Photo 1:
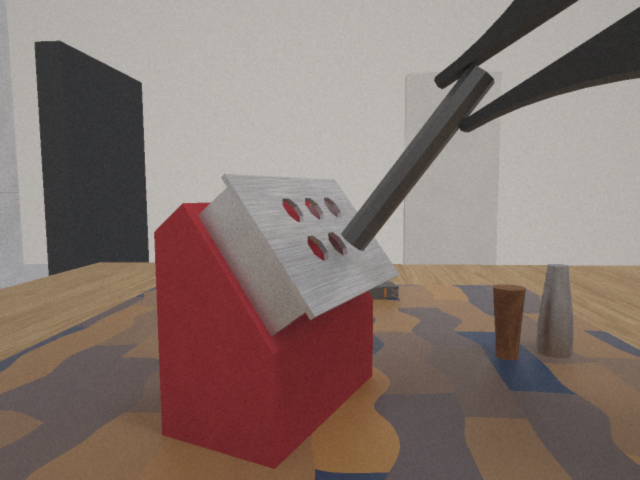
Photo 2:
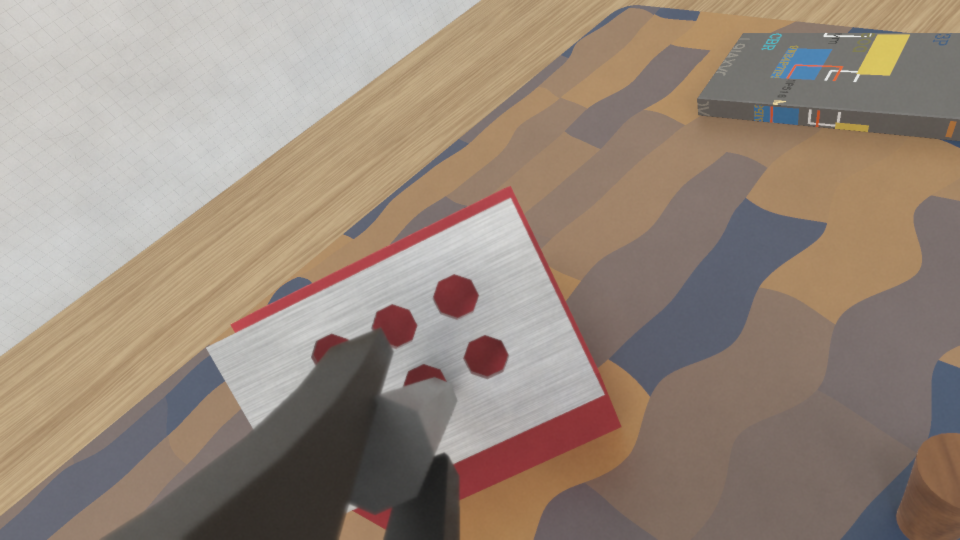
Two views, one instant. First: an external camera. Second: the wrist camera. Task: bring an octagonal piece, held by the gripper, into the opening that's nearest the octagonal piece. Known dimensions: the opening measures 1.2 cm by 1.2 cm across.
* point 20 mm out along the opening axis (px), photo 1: [371, 217]
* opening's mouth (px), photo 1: [337, 243]
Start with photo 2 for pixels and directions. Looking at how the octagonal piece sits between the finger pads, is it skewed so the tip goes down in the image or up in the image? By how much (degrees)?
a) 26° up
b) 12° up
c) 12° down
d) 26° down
d
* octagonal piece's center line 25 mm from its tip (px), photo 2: [426, 407]
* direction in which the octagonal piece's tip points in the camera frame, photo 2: [-0.01, 0.19, 0.98]
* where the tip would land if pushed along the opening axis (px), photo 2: [436, 393]
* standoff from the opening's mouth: 5.3 mm
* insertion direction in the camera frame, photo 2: [0.00, -0.14, 0.99]
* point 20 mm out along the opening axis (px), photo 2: [416, 416]
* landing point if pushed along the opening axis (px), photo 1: [343, 249]
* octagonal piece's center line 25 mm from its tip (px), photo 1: [387, 197]
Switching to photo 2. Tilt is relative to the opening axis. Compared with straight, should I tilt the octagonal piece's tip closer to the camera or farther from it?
Closer to the camera.
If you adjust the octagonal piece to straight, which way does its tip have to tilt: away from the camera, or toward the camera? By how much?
Toward the camera, 19 degrees
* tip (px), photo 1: [352, 242]
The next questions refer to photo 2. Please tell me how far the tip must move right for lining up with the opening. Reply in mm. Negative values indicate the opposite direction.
-3.5
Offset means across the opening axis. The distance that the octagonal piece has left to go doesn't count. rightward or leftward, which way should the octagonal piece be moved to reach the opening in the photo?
leftward
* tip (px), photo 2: [434, 400]
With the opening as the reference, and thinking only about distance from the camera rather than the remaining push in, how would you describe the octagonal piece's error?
Further from the camera than the target
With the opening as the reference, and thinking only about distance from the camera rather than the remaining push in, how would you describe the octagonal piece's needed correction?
Closer to the camera
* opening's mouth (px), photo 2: [425, 385]
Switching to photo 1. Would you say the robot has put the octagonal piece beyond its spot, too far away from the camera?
Yes
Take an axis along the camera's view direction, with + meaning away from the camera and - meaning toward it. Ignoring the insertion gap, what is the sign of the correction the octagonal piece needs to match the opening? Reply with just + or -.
-
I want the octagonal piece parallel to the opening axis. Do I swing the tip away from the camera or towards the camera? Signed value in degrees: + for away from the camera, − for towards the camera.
12
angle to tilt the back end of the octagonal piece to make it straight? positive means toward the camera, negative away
+12°
